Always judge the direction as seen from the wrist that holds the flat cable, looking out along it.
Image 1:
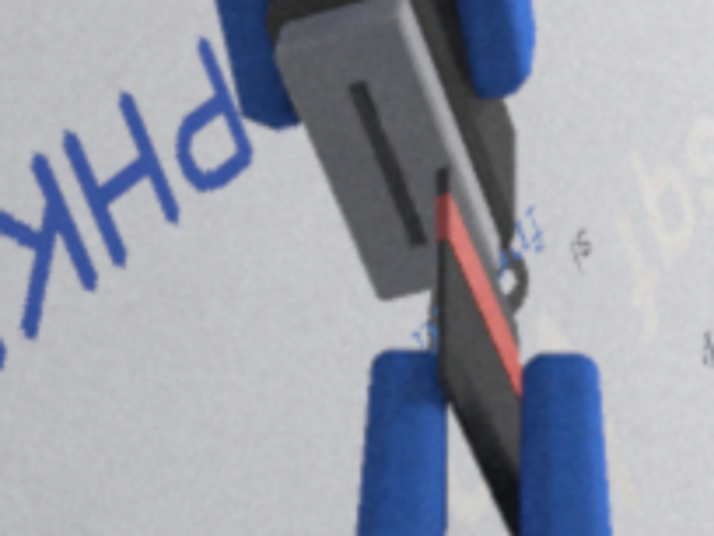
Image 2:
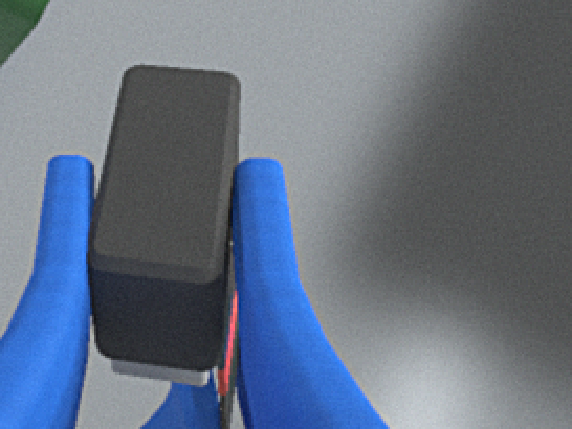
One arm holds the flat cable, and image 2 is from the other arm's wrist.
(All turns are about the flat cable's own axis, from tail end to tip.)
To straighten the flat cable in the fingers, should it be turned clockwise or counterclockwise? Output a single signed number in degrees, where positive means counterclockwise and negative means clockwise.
-20
